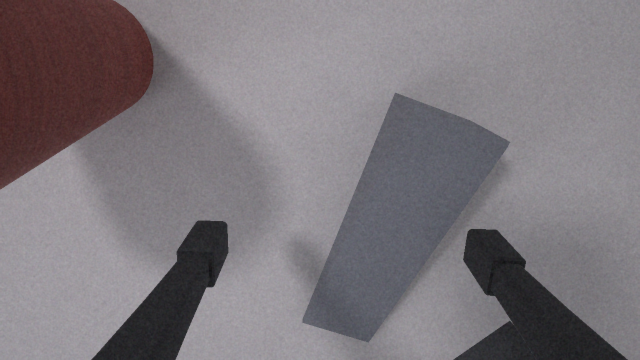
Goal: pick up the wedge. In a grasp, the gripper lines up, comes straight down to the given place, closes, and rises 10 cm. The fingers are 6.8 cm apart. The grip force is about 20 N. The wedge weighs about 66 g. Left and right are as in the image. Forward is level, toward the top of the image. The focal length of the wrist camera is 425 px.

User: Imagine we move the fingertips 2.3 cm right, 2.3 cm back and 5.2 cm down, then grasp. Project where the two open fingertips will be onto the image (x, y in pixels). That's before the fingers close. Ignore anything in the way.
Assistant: (311, 233) and (472, 238)

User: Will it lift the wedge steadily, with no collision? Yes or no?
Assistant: Yes

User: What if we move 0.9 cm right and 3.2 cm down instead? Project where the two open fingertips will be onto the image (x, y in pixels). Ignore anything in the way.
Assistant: (272, 198) and (461, 204)

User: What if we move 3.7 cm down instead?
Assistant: (248, 193) and (431, 198)
